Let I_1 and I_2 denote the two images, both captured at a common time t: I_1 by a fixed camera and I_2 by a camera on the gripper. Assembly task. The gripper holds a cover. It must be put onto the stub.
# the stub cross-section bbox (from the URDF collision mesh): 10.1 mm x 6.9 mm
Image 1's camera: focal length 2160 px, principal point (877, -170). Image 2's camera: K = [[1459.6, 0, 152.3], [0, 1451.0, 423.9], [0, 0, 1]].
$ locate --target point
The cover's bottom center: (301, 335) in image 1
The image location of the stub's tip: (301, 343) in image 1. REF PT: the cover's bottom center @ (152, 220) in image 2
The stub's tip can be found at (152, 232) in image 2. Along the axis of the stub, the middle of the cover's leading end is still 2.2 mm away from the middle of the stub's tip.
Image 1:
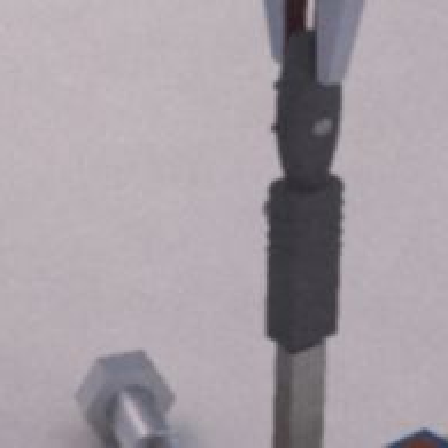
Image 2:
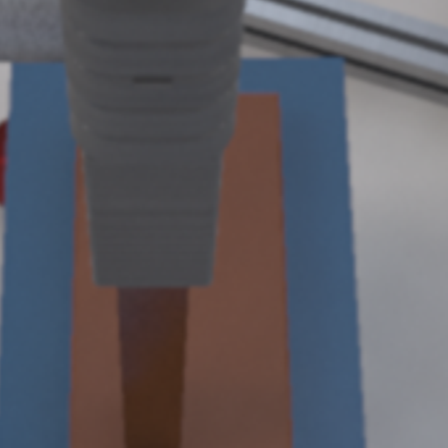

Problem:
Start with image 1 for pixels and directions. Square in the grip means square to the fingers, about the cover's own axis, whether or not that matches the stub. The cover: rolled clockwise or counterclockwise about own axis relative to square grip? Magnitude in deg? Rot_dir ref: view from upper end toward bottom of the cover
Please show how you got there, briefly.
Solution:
Across its bottom, its midline runs from (277, 344) to (324, 326)
Square in the fingers, that would run from (277, 344) to (324, 326)
So it's rolled about 0°
=> 0 degrees

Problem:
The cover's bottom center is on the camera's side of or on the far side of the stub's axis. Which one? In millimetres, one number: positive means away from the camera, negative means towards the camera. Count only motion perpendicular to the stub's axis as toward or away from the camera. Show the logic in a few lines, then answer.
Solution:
Image 1: bottom at (301, 335), stub at (301, 343)
Image 2: bottom at (152, 220), stub at (152, 232)
Let g be the gap along the axis, d the offset away from image 1's camera, and s the offset to the right in image 1
s ≈ 0.0 mm
In image 1 it looks 1.9 mm out along the axis: 0.88 g + 0.47 d = 1.9
In image 2 it looks 0.0 mm across the axis (right is positive): -0.78 d + 0.62 s = 0.0
Solving: g = 2.2 mm, d = 0.0 mm
=> 0.0

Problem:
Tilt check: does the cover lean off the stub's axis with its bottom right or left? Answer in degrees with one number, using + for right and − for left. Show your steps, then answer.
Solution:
Bottom at (301, 335)
50 mm back along its center line: (307, 147)
If it were straight, that would be at (307, 147)
The difference has a component of 0.0 px left
At about 4.3 px/mm, that's 0.0 / 4.3 = 0.0 mm
Its upper end leans asin(0.0 / 50) = 0° that way
=> 0
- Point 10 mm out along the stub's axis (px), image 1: (302, 306)
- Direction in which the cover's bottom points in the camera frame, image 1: [-0.09, 0.97, 0.24]
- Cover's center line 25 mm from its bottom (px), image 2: (152, 60)
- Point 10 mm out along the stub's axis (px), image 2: (152, 176)
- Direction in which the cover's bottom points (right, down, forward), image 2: [0.00, 0.37, 0.93]
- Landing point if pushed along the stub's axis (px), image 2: (152, 232)
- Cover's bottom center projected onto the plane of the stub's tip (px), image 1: (301, 343)
